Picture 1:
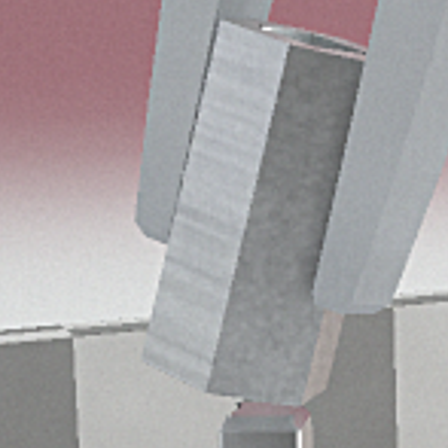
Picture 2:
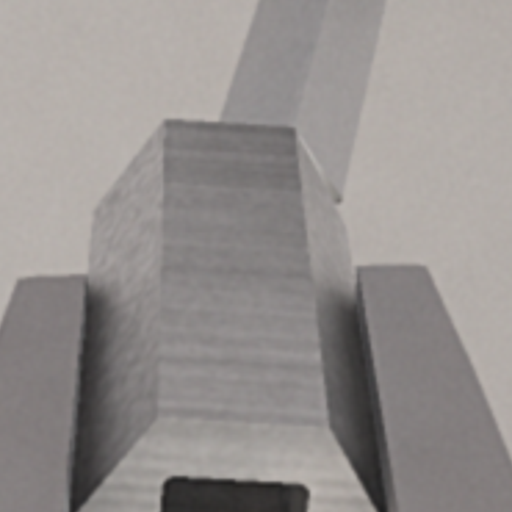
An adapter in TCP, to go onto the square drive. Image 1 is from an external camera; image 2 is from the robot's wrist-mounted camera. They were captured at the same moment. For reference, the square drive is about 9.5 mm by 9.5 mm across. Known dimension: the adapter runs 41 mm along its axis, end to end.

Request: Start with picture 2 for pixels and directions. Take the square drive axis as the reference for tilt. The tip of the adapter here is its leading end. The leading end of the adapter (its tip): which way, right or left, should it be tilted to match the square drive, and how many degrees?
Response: Right, 10°
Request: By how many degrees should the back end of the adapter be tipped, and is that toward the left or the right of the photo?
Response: 10°, toward the left.
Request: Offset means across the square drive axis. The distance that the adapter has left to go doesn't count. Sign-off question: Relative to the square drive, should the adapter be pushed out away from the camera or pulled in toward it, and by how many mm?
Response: In toward the camera, 2 mm
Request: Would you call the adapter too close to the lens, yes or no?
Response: No
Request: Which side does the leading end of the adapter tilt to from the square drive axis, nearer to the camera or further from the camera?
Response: Further
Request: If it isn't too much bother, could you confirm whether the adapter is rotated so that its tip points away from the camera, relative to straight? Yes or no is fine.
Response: Yes
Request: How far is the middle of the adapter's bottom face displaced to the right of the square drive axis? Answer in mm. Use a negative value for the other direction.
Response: -4
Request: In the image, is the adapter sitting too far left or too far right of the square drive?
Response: Left
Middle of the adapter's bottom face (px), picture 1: (234, 376)
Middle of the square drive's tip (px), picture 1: (264, 409)
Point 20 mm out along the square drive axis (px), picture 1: (258, 240)
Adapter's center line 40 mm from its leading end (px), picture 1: (314, 46)
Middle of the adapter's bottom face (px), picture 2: (219, 216)
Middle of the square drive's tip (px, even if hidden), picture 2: (270, 190)
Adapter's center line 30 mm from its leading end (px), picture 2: (227, 435)
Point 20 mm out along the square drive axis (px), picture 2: (226, 347)
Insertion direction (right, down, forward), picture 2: [0.21, -0.57, 0.79]
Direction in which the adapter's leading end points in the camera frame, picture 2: [0.00, -0.46, 0.89]
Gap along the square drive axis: 4 mm
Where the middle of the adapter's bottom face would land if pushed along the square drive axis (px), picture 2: (227, 191)
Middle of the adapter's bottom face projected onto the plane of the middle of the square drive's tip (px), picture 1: (235, 406)
